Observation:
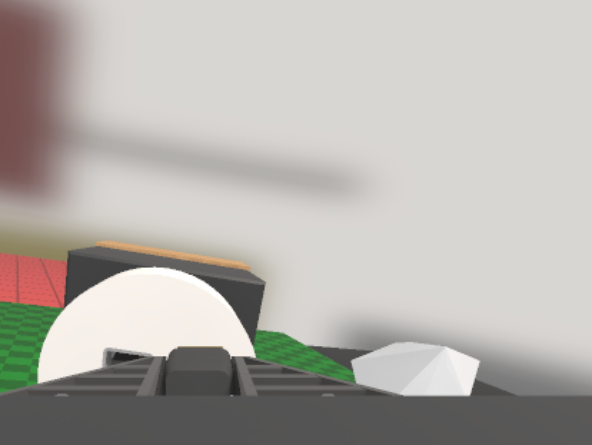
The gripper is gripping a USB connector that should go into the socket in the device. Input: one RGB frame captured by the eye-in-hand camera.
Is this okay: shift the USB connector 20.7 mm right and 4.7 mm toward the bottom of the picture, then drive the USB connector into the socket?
Not yet. That move goes the wrong way. Swing the USB connector's rear end 2 degrees right, pivoting on its tip. Twist it 9 degrees clockwise, as seen from its rear end. Move the USB connector 20.7 mm left and 4.7 mm toward the bottom of the picture. Then slide it straight in.
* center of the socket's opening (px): (127, 362)
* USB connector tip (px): (200, 354)
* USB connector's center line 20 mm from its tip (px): (198, 375)
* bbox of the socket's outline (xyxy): [105, 350, 150, 373]
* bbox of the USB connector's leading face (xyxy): [177, 345, 222, 362]
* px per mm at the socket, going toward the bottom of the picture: 3.4
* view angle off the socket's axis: 16 degrees
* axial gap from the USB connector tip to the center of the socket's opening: 10.3 mm
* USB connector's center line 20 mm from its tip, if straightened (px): (202, 374)
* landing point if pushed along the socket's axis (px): (199, 345)
